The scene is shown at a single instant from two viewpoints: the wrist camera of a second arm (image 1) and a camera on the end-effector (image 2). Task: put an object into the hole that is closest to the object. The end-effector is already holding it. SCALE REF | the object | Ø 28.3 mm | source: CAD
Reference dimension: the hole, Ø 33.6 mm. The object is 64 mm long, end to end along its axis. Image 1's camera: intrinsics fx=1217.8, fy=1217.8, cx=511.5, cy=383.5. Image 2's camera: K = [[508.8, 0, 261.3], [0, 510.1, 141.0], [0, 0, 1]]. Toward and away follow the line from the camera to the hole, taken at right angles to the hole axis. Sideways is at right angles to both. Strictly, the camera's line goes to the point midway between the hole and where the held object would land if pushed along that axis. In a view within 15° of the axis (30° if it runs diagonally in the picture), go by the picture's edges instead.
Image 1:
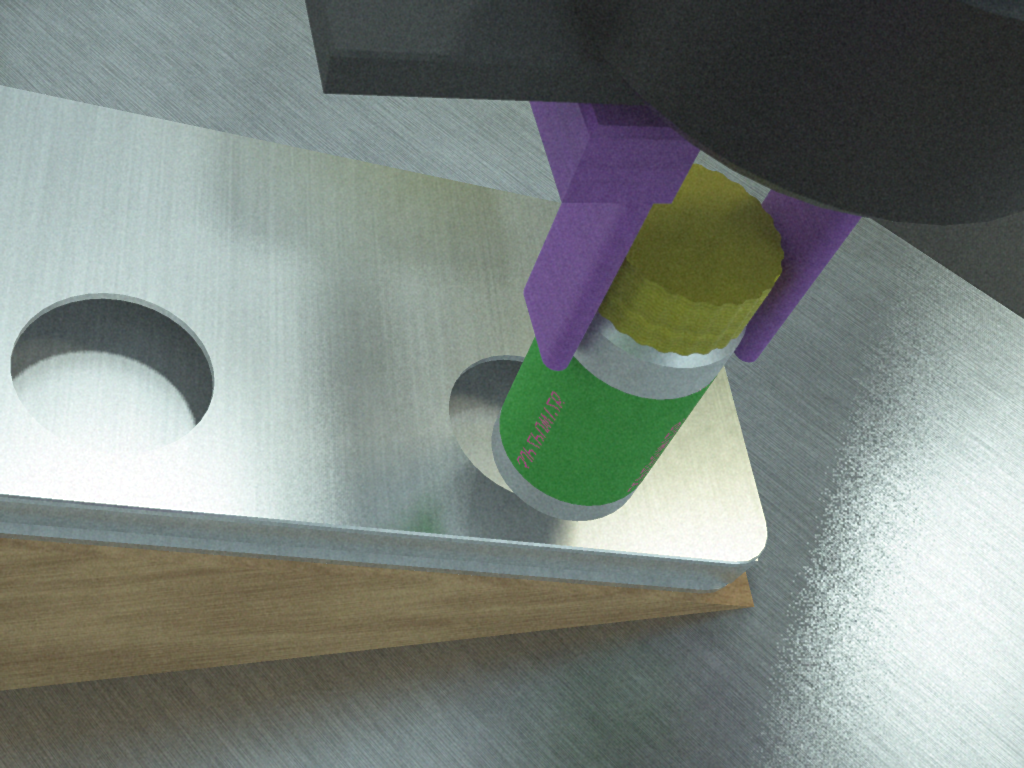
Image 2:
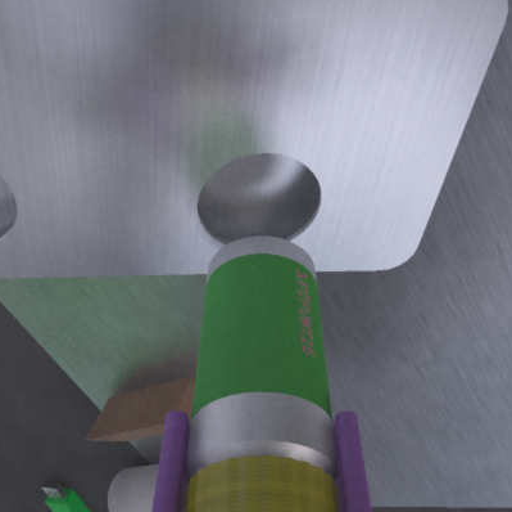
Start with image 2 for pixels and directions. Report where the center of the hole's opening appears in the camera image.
[260, 204]
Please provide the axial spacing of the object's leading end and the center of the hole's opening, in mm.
10.1
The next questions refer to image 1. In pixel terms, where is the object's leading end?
[563, 457]
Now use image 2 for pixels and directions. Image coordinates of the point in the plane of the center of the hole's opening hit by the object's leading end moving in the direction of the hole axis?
[256, 241]
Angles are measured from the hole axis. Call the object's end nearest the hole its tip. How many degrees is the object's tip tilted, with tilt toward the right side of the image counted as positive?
8°
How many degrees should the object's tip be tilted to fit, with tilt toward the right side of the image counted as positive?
-8°
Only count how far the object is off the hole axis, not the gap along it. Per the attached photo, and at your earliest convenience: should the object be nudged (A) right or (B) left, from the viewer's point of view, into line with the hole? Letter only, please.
A
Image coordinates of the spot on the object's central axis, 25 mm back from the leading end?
[261, 354]
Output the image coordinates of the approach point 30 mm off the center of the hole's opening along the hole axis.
[278, 294]
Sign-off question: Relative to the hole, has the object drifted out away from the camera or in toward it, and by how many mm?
Out away from the camera, 13.2 mm
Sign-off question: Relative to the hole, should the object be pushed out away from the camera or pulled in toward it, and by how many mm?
In toward the camera, 13.2 mm
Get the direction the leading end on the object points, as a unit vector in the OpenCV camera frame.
[0.00, -0.57, 0.82]
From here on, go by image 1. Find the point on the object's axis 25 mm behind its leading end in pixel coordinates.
[607, 381]
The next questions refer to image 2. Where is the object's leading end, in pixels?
[261, 268]
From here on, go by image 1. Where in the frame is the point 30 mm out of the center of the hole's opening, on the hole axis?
[596, 333]
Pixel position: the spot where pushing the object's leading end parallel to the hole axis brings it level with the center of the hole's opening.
[541, 485]
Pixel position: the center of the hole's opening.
[529, 424]
